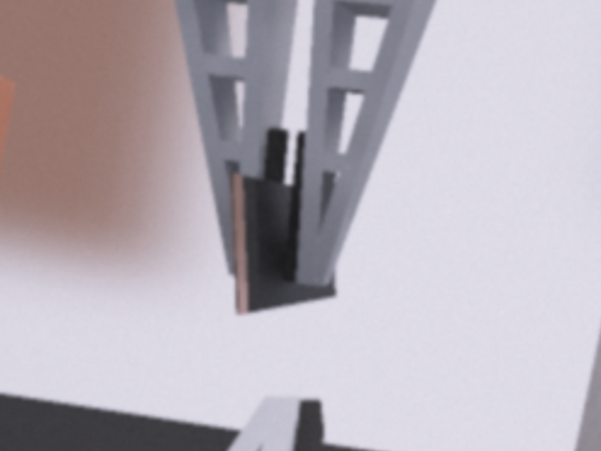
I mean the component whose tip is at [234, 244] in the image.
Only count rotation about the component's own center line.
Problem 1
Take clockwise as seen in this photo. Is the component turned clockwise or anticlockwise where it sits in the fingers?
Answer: anticlockwise
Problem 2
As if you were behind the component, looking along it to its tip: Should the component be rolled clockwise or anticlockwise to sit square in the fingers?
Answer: anticlockwise
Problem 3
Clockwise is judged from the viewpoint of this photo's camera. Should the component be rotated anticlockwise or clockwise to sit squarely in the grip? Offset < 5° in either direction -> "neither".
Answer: clockwise
